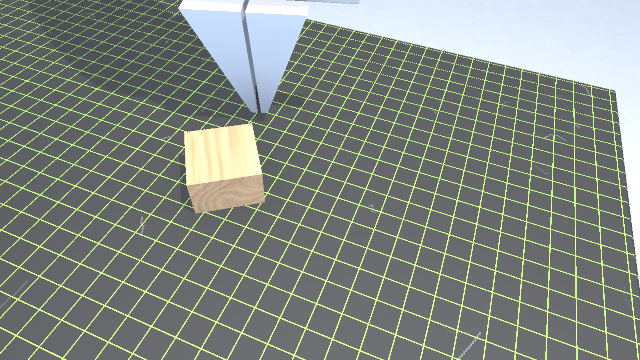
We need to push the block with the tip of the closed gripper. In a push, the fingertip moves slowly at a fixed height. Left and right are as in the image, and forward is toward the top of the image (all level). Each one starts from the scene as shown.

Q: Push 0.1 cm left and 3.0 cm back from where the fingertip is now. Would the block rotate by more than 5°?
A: Yes

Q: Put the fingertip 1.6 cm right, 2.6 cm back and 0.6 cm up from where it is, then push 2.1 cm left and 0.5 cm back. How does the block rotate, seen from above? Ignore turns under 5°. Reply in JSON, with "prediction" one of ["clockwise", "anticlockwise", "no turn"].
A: {"prediction": "anticlockwise"}

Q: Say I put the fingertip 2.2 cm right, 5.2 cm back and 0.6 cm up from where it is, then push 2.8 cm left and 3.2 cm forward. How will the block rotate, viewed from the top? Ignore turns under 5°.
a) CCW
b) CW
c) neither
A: a

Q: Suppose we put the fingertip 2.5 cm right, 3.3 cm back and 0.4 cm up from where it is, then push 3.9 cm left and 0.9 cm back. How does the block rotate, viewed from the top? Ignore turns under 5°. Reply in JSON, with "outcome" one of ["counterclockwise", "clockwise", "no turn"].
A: {"outcome": "counterclockwise"}

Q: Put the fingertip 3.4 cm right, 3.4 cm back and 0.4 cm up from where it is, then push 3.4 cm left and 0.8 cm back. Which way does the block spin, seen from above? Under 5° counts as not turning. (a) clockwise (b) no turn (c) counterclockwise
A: b
